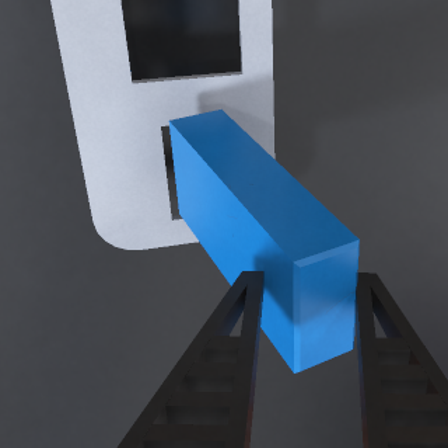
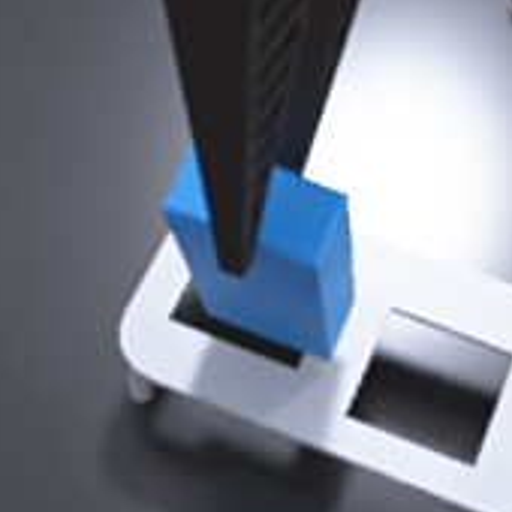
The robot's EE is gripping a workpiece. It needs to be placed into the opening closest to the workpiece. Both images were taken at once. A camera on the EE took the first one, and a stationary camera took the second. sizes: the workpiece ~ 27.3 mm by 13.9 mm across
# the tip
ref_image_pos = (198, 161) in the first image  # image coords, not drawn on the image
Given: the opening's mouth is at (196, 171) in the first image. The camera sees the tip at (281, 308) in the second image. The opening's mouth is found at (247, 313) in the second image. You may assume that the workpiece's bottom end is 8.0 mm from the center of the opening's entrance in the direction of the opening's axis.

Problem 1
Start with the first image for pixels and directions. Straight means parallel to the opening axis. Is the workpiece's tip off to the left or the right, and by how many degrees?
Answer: The left, 15°

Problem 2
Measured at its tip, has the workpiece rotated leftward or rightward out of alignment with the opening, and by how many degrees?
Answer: Leftward, 15°

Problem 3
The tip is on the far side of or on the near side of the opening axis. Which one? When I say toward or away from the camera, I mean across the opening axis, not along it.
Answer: Near side

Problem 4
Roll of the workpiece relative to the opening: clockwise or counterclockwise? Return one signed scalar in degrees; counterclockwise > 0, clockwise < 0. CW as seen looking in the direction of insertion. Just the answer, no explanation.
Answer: 0

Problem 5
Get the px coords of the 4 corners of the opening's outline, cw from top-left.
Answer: (160, 126), (223, 120), (229, 212), (171, 220)

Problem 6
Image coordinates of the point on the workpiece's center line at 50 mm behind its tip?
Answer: (287, 264)

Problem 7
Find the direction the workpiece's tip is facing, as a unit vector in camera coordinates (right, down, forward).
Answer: [-0.50, -0.46, 0.73]

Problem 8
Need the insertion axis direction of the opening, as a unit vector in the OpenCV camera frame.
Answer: [-0.26, -0.52, 0.82]

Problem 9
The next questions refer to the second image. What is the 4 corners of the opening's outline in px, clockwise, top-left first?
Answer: (199, 258), (326, 307), (297, 370), (167, 319)

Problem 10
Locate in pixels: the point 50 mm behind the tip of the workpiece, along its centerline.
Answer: (263, 232)

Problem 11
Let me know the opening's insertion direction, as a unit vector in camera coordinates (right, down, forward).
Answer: [0.00, 0.55, 0.83]

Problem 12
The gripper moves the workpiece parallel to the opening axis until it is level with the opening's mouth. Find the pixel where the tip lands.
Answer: (280, 327)

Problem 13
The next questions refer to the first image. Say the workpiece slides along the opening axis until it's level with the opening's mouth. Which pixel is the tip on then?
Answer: (195, 146)

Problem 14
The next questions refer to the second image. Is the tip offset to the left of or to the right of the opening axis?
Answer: Right
